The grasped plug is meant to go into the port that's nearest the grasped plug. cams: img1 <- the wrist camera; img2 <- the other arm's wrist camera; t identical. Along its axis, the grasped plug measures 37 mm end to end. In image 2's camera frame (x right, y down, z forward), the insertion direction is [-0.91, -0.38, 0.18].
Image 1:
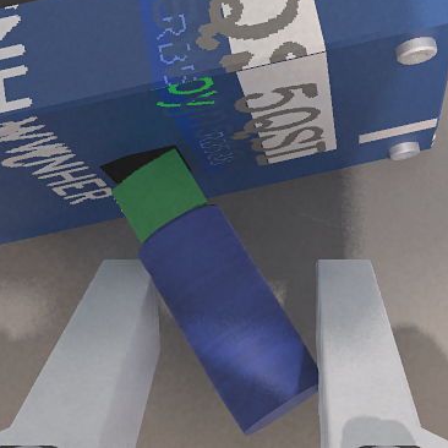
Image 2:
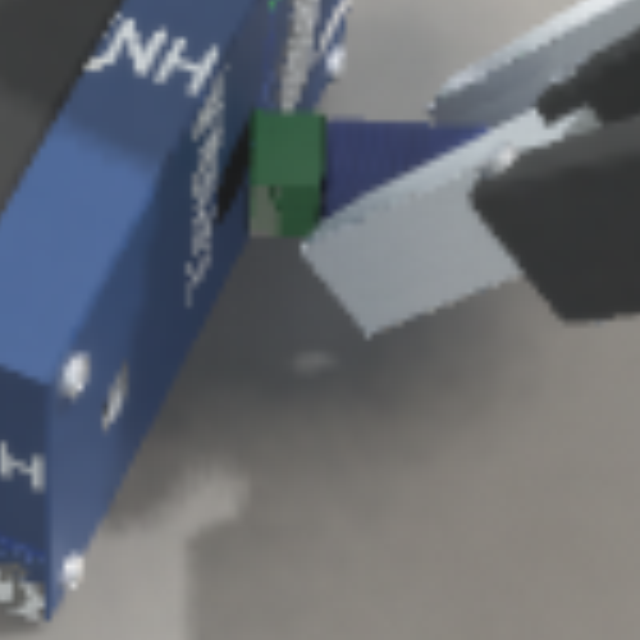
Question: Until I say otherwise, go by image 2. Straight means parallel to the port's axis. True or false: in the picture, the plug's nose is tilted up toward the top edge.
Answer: False
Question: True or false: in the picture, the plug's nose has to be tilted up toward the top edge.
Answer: True
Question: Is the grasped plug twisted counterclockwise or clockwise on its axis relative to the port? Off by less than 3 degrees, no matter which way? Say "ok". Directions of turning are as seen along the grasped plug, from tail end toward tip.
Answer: Clockwise
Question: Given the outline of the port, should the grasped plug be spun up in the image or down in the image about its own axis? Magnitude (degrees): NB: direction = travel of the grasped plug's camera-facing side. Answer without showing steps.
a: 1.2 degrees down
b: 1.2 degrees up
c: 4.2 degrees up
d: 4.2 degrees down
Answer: d
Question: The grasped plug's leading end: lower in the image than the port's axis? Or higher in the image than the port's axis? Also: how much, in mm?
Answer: Higher, 0.1 mm
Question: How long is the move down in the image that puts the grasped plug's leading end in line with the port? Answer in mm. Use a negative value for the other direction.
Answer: 0.1
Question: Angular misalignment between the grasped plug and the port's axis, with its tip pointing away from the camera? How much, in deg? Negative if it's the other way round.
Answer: -11.9
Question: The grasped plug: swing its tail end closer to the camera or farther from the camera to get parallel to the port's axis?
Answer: Closer
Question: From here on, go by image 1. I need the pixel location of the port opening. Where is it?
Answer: x=145, y=166
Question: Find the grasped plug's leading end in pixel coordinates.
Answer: x=148, y=180
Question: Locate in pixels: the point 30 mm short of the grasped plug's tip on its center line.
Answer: x=257, y=362
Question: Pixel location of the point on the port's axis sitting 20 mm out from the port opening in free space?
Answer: x=169, y=304
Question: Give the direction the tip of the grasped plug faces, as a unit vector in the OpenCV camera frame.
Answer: [-0.53, -0.79, 0.30]
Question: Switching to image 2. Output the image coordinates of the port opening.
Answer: x=234, y=172
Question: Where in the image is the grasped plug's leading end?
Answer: x=249, y=177
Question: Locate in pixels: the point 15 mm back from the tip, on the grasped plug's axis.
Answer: x=367, y=184
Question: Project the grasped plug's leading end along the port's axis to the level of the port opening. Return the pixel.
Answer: x=234, y=172
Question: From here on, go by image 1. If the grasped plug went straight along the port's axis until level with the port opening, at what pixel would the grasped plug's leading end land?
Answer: x=145, y=166
